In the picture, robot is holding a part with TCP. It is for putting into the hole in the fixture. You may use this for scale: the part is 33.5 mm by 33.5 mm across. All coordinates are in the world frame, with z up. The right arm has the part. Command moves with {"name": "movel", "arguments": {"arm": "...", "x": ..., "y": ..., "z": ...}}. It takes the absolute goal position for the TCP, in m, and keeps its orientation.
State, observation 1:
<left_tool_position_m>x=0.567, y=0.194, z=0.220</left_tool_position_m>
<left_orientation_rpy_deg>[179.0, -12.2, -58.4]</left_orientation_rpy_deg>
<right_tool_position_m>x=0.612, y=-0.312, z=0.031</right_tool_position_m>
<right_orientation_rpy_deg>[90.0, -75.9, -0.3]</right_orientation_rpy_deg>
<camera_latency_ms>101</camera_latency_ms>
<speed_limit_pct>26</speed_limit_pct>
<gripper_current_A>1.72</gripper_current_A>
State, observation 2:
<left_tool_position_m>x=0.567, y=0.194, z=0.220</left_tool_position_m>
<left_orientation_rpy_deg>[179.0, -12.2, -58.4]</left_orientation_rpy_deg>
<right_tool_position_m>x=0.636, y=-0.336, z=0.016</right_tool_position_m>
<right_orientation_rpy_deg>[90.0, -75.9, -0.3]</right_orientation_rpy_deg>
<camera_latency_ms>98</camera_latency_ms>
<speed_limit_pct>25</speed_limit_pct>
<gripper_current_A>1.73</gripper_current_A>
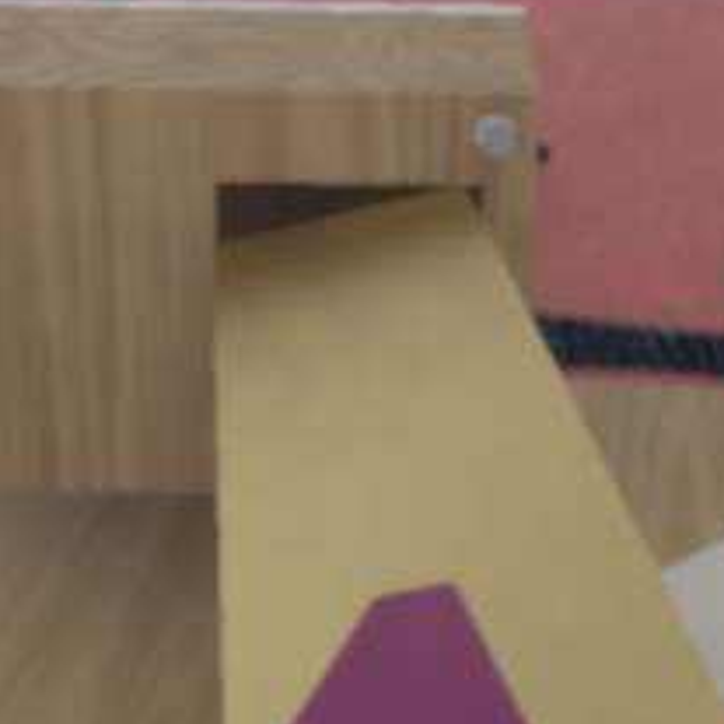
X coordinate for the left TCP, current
0.567
